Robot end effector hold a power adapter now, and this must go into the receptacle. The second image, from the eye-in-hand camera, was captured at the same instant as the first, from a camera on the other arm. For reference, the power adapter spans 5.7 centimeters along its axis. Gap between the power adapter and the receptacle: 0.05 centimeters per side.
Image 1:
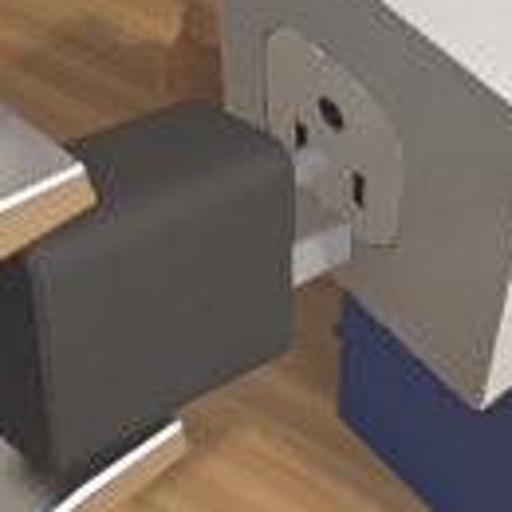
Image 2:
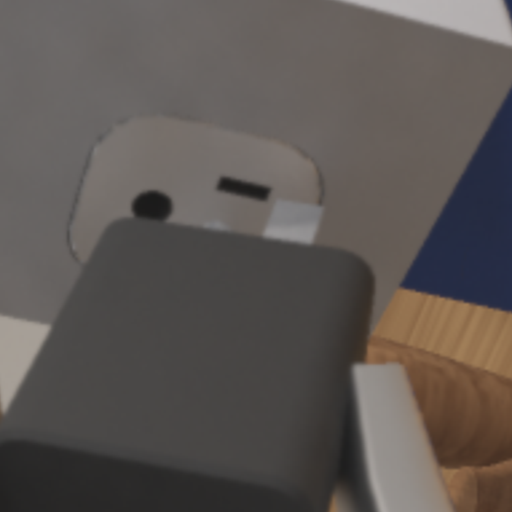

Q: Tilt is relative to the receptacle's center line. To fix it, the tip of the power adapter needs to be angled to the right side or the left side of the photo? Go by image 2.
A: It needs to be angled to the left side.
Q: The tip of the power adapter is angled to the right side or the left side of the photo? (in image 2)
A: It is angled to the right side.
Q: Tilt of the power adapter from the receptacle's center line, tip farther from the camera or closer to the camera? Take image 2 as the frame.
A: Farther
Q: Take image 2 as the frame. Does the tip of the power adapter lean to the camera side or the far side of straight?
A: It leans to the far side, by 6.3°.
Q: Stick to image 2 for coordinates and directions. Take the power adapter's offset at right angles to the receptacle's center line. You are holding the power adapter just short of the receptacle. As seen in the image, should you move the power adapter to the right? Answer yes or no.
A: No
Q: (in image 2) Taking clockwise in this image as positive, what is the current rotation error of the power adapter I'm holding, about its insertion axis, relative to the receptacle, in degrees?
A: -17.0°
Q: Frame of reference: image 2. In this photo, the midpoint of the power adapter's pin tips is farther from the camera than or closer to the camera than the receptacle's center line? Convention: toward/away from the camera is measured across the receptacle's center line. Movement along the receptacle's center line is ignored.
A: Farther
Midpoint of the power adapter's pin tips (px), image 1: (319, 192)
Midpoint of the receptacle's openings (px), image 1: (330, 141)
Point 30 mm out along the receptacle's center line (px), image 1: (165, 252)
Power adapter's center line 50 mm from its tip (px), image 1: (40, 315)
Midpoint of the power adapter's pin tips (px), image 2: (260, 240)
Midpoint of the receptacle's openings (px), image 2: (193, 216)
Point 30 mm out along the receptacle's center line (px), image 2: (199, 371)
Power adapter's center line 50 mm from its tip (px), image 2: (163, 490)
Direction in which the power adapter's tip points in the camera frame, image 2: [0.27, -0.67, 0.69]
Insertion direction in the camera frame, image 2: [-0.01, -0.75, 0.66]
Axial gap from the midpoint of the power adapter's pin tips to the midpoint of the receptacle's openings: 2.3 mm
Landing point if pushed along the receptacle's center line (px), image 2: (259, 229)
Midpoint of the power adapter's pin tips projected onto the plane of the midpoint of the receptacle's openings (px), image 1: (330, 184)
